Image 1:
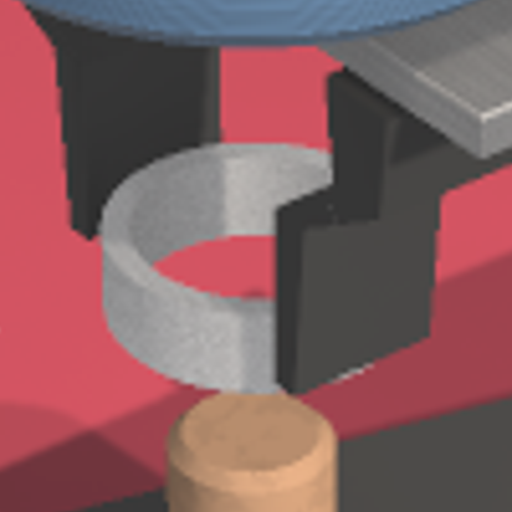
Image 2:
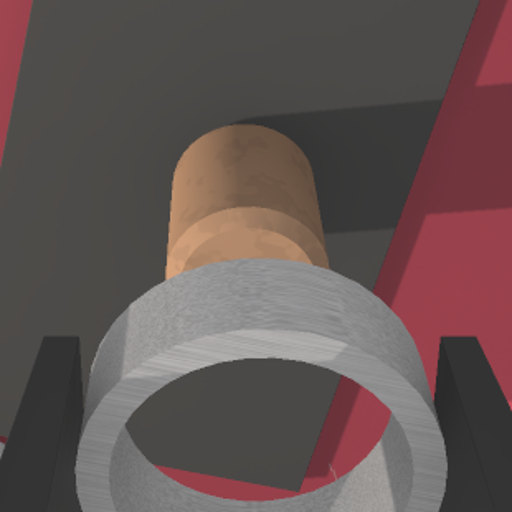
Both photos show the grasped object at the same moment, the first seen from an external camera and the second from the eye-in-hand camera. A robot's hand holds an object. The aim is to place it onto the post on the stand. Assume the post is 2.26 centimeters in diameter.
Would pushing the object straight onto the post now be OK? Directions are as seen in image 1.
Yes. It's lined up and straight, so slide it straight on.
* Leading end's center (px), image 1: [257, 305]
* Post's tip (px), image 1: [251, 430]
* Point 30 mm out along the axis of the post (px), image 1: [249, 242]
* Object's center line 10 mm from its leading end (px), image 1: [257, 241]
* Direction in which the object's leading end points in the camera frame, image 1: [-0.07, 0.76, 0.65]
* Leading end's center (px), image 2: [256, 397]
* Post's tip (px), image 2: [248, 286]
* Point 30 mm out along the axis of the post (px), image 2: [256, 457]
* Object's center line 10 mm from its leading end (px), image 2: [260, 463]
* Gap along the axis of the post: 19.3 mm
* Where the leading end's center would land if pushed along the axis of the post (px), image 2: [251, 295]
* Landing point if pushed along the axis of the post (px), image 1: [258, 424]
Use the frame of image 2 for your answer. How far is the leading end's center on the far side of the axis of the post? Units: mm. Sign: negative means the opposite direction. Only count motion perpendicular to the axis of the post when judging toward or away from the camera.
1.6
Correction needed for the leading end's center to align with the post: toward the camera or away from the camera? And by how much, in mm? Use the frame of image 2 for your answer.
Toward, 1.6 mm
